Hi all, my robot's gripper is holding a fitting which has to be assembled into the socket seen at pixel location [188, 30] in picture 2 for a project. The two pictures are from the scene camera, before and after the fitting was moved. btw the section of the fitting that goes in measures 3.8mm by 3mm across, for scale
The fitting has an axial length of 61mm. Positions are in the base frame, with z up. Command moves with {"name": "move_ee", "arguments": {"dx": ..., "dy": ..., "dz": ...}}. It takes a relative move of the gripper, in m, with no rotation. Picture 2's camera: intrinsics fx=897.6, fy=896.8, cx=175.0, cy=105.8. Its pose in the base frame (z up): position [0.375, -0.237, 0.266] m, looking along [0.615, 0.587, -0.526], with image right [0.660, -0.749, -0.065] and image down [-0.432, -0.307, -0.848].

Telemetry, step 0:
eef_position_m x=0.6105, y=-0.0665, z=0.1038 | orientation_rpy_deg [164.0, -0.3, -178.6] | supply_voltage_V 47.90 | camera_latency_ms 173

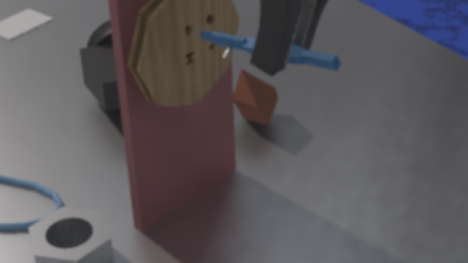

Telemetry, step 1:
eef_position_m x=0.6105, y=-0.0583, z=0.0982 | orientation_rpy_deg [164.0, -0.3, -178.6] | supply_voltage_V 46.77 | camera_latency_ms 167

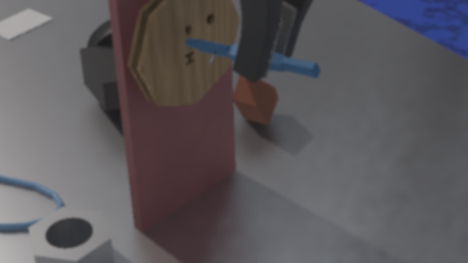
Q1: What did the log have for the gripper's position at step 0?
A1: x=0.6105, y=-0.0665, z=0.1038

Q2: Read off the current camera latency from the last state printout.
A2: 167 ms

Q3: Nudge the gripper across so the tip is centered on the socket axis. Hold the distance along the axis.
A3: {"name": "move_ee", "arguments": {"dx": 0.0040, "dy": -0.0003, "dz": 0.0029}}
